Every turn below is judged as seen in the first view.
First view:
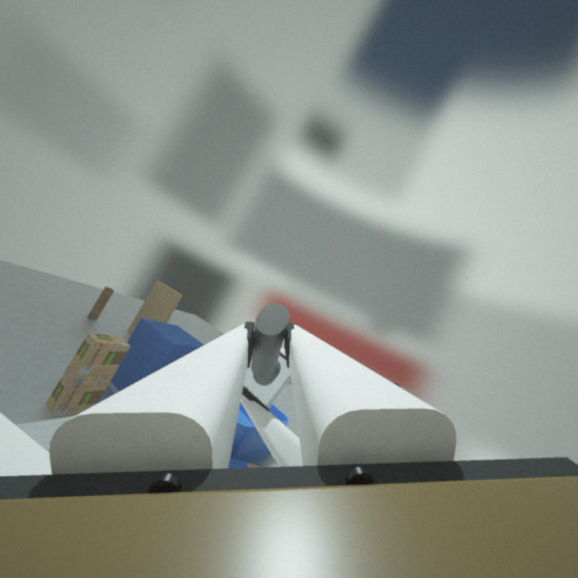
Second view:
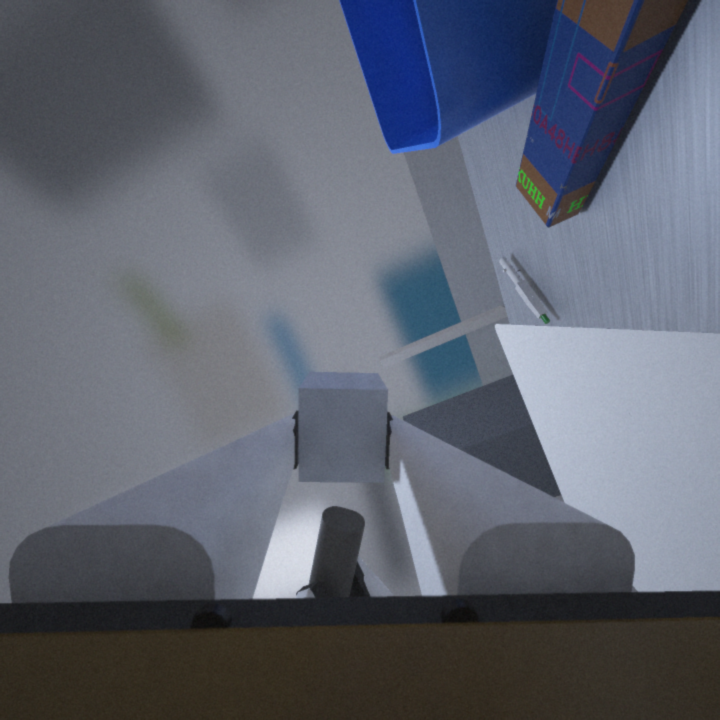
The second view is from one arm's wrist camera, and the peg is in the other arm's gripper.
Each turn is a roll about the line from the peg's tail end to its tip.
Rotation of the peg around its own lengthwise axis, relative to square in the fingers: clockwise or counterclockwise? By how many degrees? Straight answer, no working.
27 degrees clockwise
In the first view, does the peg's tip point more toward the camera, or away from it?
away
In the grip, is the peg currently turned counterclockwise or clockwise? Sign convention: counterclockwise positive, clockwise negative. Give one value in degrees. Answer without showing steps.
-27
